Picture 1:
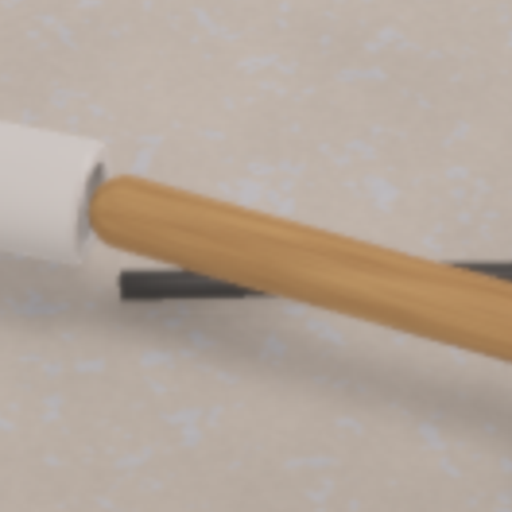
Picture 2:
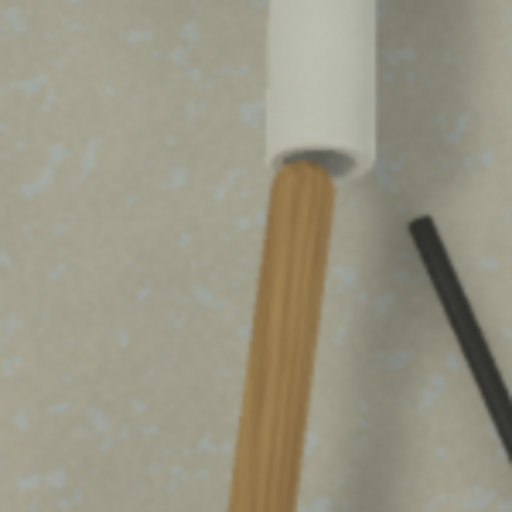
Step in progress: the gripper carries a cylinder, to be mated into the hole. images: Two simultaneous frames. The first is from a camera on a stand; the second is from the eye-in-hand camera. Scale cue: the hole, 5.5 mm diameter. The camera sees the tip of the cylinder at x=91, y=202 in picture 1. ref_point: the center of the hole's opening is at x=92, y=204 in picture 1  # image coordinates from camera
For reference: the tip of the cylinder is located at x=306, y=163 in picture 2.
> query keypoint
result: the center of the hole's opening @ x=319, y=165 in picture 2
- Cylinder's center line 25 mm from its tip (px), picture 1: x=439, y=302
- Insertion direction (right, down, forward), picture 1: [-0.95, -0.17, 0.25]
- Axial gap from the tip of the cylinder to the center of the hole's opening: 0.2 mm
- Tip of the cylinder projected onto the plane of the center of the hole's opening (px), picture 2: x=306, y=160
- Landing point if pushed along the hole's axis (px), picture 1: x=88, y=202
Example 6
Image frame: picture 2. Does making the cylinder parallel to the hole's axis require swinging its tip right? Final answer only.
No
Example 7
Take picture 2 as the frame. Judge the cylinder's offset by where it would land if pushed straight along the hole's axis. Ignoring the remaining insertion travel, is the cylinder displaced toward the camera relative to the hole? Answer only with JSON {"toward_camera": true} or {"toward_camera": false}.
{"toward_camera": true}
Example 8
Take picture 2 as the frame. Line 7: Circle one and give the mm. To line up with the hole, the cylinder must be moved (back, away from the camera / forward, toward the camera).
Back, away from the camera, 0.8 mm
